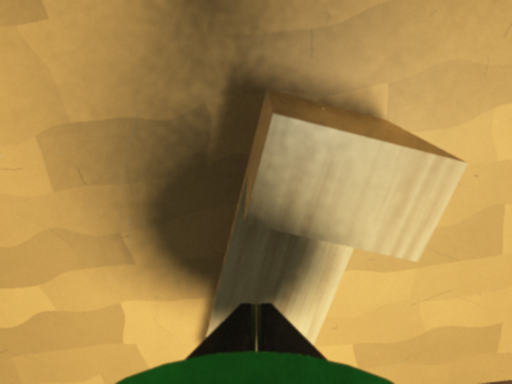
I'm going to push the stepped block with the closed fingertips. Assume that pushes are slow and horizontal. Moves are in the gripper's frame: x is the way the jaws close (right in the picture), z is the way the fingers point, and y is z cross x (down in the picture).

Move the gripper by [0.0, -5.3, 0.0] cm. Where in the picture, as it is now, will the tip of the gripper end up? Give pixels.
[255, 168]

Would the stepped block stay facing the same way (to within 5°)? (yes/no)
no

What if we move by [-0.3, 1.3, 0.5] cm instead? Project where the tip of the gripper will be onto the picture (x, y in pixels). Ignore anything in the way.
[246, 336]

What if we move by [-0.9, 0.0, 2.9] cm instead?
[234, 268]
